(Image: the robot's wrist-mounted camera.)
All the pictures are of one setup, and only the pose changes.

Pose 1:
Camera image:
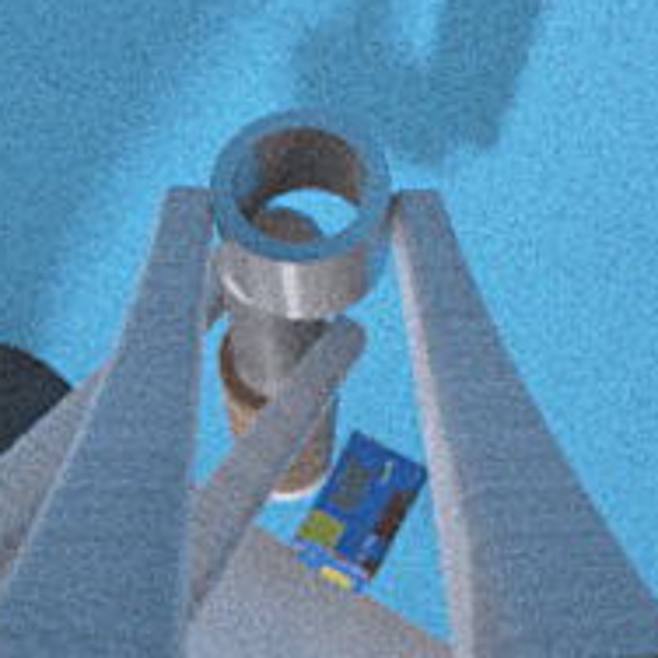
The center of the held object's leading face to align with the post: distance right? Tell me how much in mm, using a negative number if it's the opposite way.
-5
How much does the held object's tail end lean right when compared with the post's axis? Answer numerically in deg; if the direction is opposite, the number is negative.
-3
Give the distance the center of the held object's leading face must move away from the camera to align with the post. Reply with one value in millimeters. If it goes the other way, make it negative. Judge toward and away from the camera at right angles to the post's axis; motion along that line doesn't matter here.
0
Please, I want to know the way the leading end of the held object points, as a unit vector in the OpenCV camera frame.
[0.05, 0.53, 0.85]
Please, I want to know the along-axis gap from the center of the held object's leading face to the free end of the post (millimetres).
1

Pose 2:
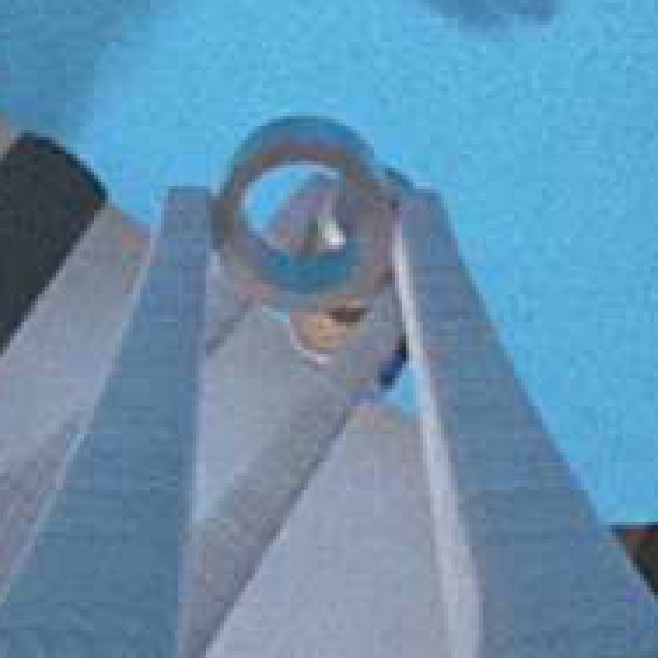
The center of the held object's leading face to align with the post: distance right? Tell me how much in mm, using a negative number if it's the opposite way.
+11
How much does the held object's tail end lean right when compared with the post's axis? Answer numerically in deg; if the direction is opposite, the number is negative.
-2
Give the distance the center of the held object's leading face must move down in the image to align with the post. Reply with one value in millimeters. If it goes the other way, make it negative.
0
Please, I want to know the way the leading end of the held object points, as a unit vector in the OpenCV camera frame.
[0.01, -0.25, 0.97]
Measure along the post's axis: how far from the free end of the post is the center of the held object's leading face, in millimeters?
Unclear when looking along the axis: about 2 to 22 mm. A look from the side would settle it.

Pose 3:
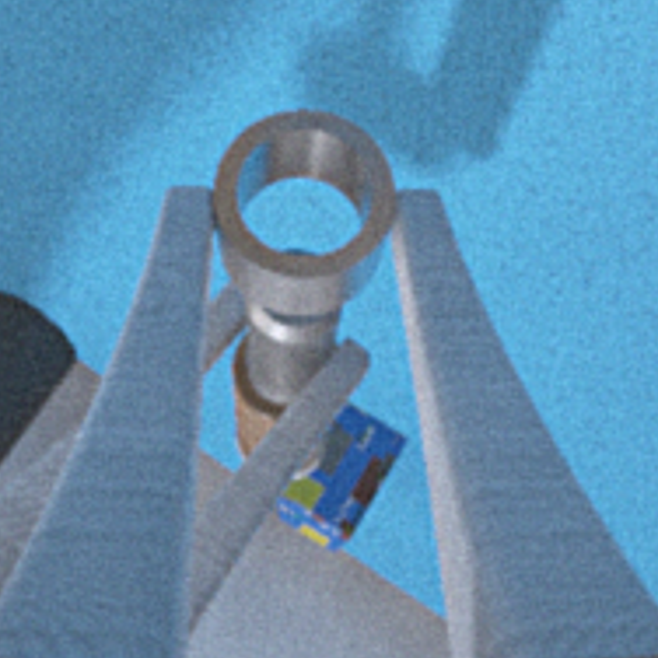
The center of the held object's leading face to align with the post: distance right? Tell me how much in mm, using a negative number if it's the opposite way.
0
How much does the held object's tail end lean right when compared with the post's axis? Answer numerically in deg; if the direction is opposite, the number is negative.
0
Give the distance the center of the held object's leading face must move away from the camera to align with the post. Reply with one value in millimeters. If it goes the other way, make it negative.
0
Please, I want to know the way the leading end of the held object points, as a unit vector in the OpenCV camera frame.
[-0.04, 0.39, 0.92]
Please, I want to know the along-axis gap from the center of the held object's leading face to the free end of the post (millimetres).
26

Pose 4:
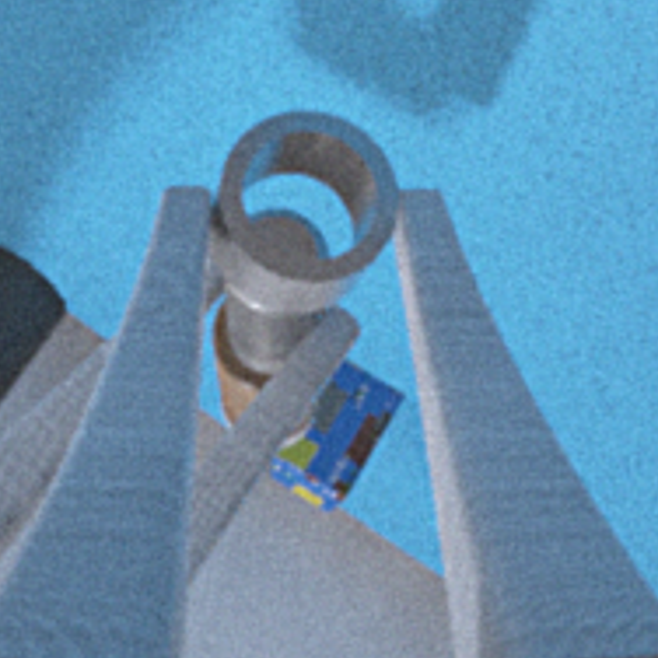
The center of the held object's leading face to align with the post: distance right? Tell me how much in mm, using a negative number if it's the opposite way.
-2
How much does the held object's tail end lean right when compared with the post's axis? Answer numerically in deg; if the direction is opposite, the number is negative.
+7
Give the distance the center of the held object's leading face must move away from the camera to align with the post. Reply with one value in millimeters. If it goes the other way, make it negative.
-1
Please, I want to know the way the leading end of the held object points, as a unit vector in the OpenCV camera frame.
[-0.17, 0.34, 0.92]
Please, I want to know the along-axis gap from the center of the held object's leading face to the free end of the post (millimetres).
7
